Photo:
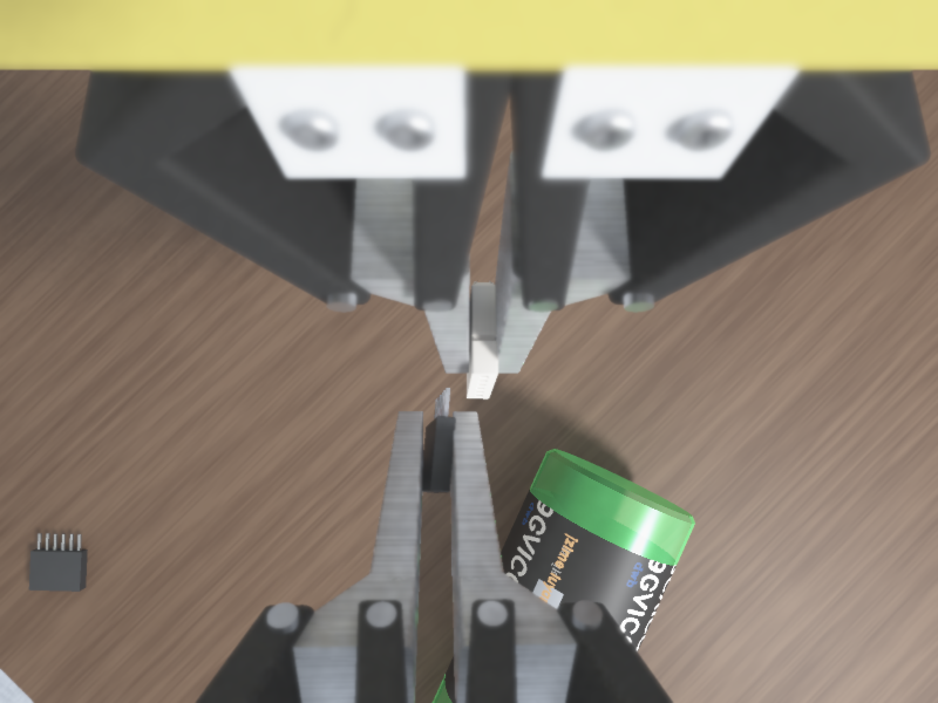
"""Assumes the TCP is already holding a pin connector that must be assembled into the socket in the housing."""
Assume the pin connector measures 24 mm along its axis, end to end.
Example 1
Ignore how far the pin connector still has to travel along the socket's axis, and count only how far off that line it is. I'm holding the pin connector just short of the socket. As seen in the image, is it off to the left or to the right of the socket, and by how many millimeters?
To the left, 9.7 mm
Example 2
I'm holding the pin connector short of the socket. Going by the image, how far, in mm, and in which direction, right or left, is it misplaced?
9.7 mm, left
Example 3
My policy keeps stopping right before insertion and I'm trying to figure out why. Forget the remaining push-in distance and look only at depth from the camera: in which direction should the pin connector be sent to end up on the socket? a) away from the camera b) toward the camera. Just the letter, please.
b
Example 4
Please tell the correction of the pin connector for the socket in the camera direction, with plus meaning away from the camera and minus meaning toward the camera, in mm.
-3.2 mm
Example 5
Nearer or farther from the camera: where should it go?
nearer
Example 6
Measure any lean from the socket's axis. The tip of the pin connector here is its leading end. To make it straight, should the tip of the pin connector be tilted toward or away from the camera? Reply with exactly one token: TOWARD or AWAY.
AWAY
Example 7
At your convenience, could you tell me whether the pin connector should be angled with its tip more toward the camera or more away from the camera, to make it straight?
Away
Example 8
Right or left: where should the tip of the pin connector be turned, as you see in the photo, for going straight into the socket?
left
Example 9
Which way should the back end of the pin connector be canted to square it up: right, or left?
It should be canted right.
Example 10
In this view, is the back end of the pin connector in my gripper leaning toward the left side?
Yes
